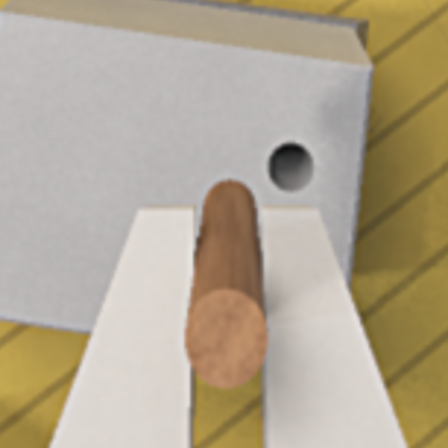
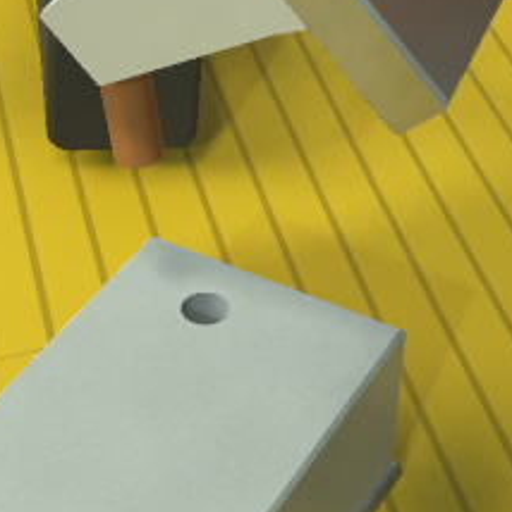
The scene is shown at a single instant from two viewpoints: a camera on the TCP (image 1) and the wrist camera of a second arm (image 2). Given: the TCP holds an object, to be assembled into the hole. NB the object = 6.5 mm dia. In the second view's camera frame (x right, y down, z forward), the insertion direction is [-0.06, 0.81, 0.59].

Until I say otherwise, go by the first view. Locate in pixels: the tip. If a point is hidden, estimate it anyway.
(229,210)

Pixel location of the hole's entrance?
(290,167)

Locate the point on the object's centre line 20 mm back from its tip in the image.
(228,254)

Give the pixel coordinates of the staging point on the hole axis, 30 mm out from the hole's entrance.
(306,257)

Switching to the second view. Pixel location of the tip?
(139,154)

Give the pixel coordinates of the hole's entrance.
(205,308)

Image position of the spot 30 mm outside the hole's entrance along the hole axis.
(208,137)

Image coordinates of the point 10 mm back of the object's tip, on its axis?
(127,88)

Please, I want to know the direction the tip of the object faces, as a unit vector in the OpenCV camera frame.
[0.10, 0.83, 0.55]

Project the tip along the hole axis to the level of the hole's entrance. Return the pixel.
(140,338)

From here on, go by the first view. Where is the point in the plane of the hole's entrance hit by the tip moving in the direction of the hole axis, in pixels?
(229,124)

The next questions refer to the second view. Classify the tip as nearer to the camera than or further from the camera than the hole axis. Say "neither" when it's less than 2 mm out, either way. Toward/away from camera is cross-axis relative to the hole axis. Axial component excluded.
Nearer

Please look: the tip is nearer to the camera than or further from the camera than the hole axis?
Nearer

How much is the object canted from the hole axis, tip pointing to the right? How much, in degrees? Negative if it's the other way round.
8.6

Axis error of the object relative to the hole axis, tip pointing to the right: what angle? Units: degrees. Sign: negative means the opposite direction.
8.6

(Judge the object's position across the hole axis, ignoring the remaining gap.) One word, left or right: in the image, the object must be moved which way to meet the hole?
right

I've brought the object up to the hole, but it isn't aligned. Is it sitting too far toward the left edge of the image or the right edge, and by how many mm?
The left edge, 9 mm
